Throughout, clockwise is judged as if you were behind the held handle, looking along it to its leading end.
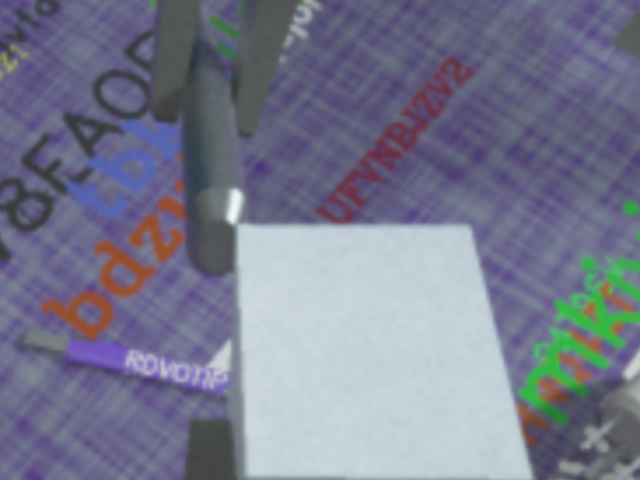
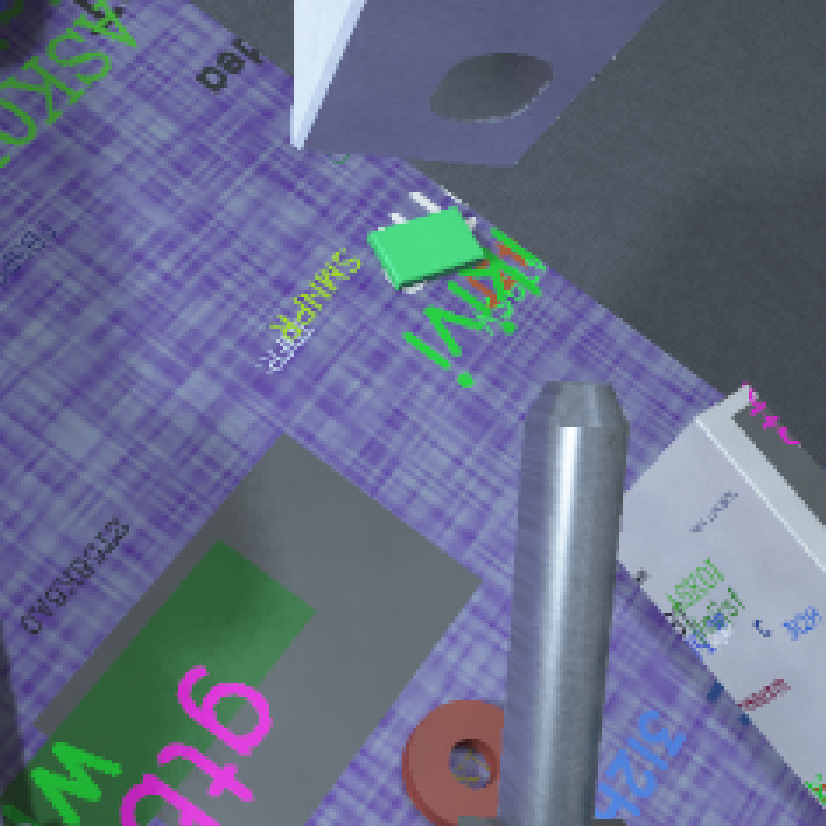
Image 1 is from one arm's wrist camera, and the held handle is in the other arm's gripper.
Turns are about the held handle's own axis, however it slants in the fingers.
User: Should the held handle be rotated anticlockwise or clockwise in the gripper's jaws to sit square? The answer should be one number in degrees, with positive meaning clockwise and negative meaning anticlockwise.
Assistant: -9.3
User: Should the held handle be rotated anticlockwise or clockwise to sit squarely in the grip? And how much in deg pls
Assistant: anticlockwise, 9.3°
